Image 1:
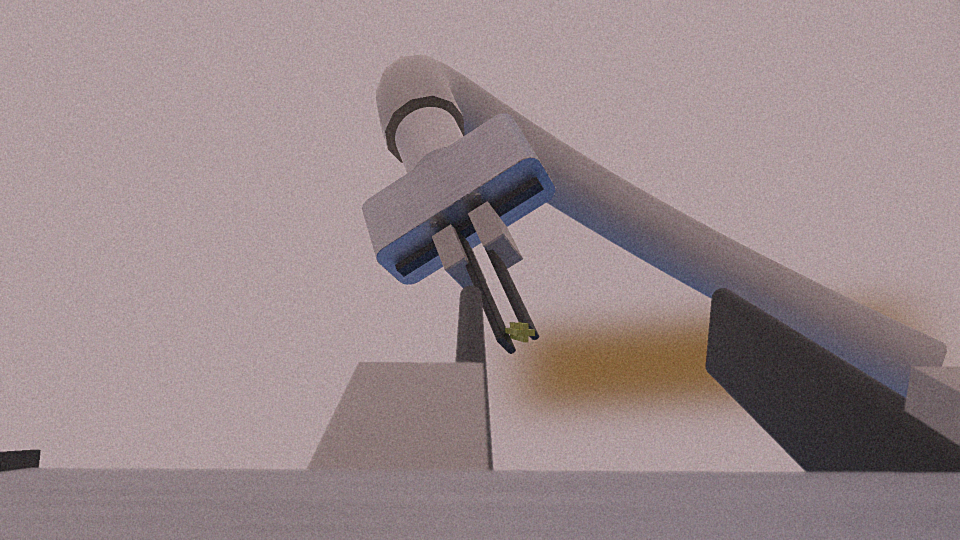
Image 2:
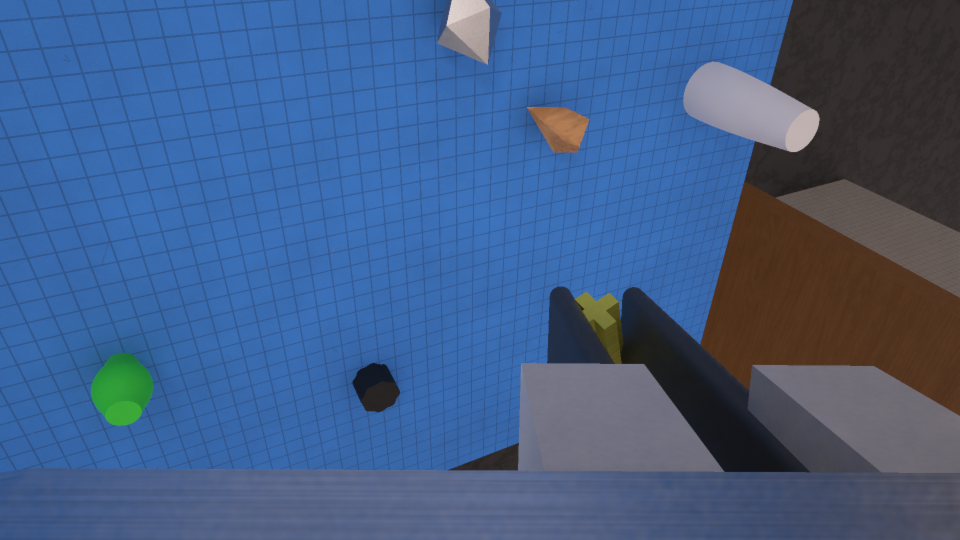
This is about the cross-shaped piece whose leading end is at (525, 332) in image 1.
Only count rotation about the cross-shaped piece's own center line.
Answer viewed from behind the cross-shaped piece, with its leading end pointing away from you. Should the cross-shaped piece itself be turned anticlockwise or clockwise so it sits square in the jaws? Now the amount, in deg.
Clockwise, 31 degrees
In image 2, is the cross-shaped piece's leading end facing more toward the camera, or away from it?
Away
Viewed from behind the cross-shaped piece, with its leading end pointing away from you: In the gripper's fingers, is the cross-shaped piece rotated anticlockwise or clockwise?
Anticlockwise
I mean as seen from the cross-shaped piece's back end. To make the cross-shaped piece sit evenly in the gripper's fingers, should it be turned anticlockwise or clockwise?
Clockwise
